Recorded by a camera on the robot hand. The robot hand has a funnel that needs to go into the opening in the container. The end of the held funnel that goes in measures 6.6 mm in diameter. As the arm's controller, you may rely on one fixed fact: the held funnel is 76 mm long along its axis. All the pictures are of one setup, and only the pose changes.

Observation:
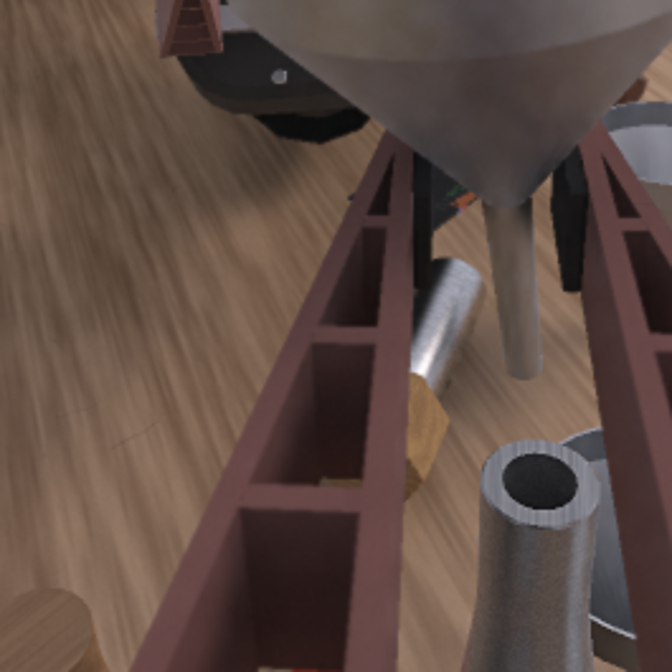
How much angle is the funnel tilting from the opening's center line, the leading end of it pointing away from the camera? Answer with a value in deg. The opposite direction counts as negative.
3.2
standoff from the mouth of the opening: 23 mm

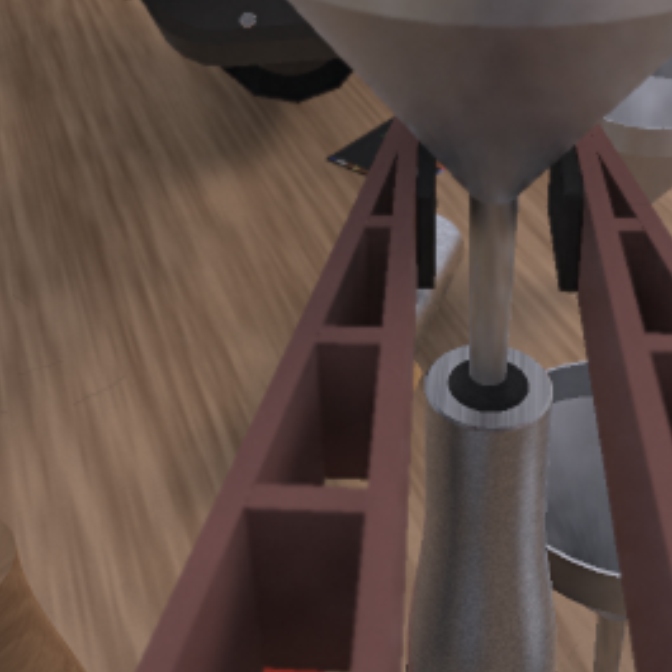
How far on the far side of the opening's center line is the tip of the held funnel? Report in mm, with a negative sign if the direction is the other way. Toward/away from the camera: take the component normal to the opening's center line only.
2
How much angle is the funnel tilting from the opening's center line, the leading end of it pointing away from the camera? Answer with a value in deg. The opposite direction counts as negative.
-0.5
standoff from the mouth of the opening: 1 mm

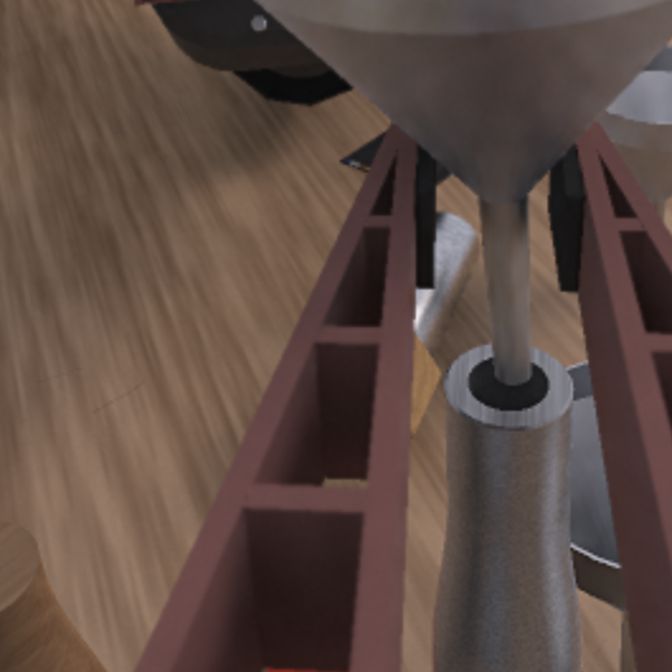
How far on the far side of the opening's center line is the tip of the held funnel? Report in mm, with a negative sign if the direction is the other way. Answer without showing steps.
2
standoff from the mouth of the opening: 0 mm

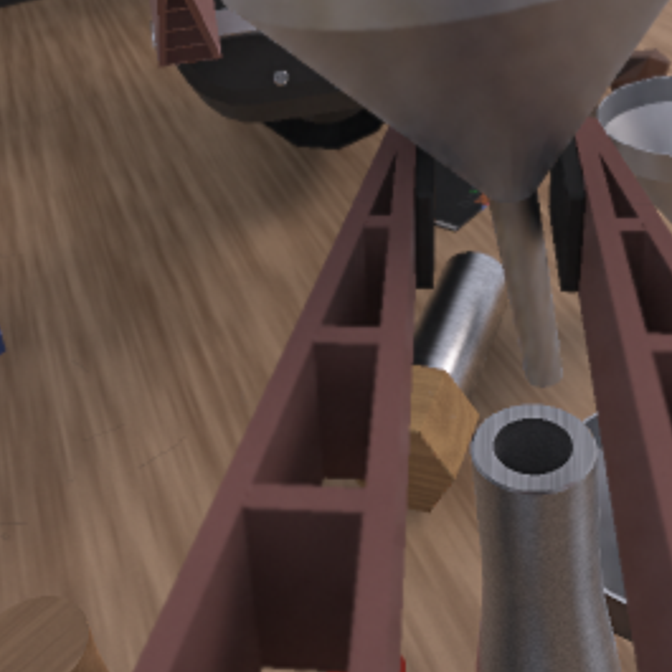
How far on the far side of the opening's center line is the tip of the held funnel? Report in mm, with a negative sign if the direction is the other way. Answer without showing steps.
1
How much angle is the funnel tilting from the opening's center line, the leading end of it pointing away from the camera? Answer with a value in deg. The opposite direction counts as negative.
-0.9
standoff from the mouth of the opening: 12 mm

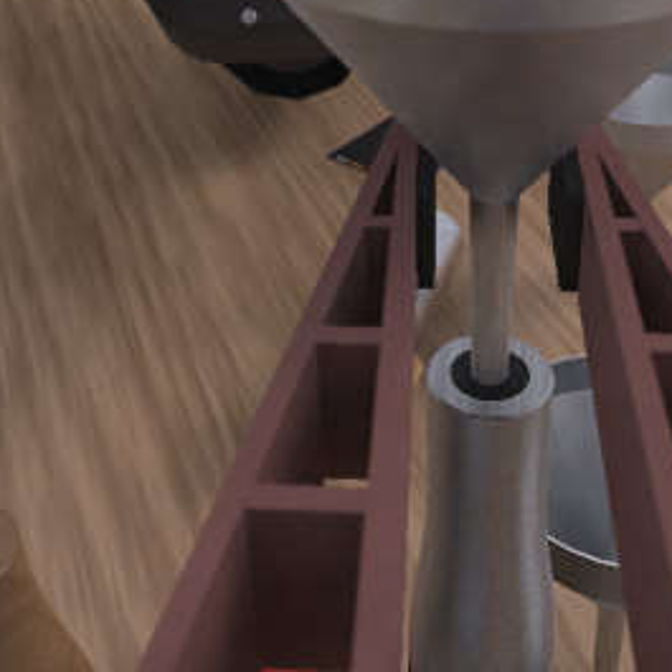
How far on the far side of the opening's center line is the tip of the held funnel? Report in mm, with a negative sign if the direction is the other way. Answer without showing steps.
0
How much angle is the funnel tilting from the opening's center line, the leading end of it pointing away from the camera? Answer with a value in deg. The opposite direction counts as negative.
0.0
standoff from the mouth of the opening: 0 mm

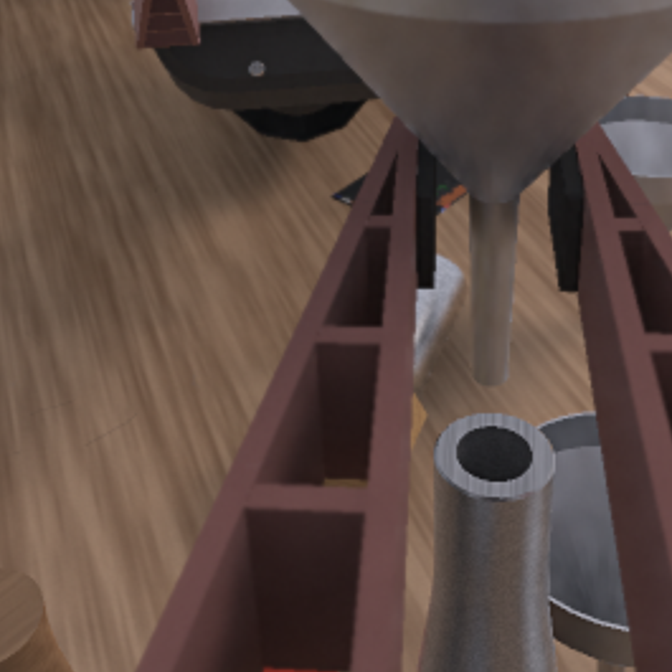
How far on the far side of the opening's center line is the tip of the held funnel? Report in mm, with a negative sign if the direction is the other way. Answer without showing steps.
-1
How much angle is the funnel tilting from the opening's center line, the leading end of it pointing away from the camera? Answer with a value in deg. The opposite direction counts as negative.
-0.1
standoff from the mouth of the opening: 16 mm

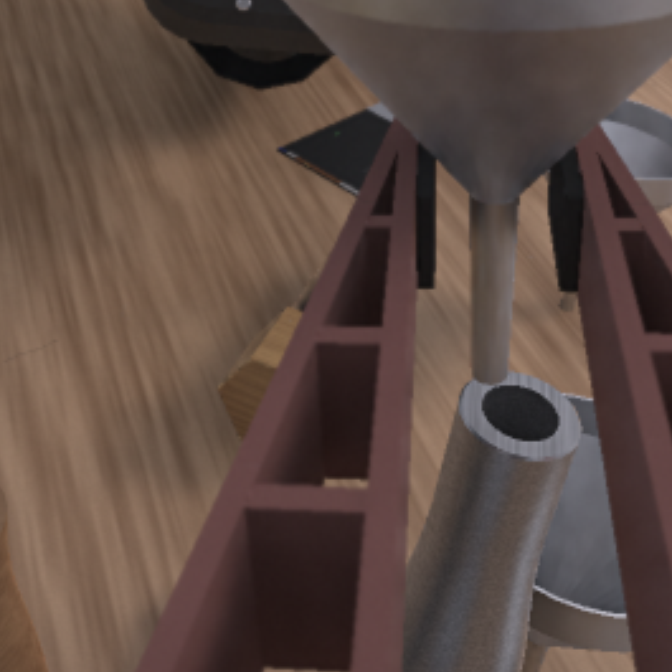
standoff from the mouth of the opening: 6 mm

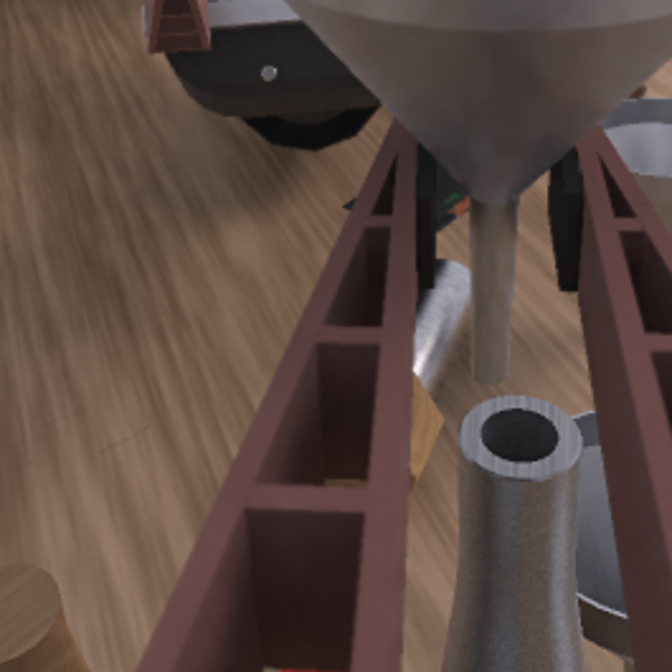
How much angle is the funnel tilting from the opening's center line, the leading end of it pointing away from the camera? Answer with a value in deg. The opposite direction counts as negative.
2.0
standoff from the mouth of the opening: 12 mm
